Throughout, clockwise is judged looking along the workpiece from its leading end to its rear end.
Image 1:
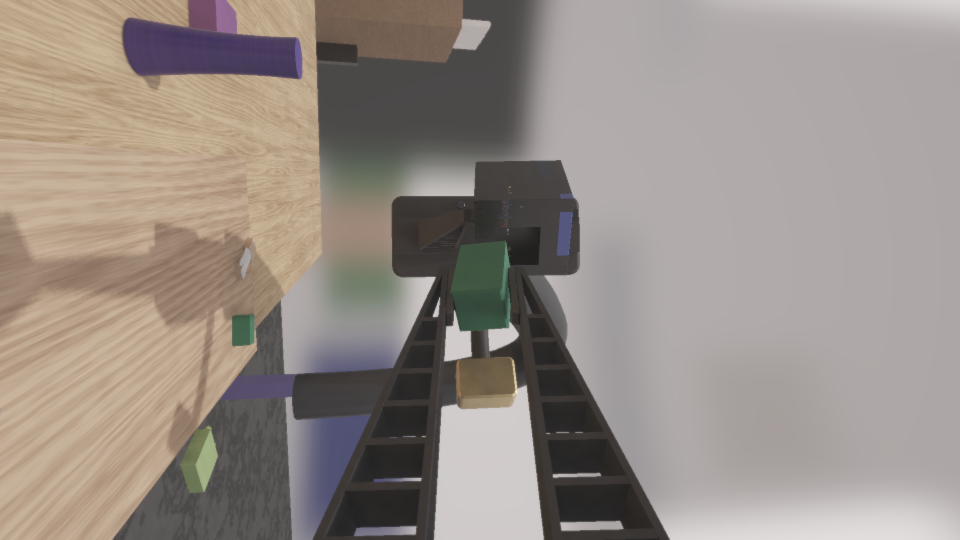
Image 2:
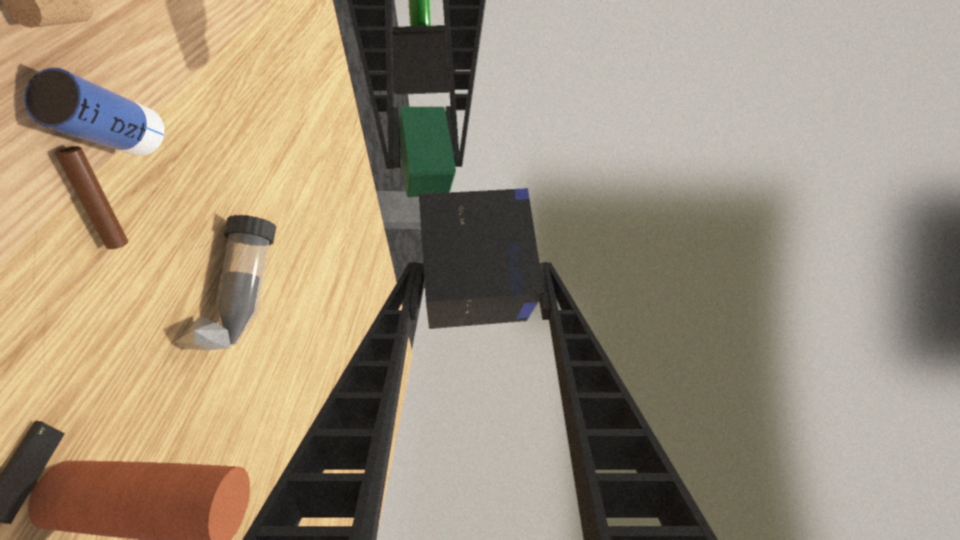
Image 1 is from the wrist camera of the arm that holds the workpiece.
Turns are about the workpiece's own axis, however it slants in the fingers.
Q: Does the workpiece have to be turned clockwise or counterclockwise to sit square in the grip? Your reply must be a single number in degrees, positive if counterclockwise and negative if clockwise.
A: 8
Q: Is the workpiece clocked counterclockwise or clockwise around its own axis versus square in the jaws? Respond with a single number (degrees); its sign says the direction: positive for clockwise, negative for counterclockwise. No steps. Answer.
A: 8
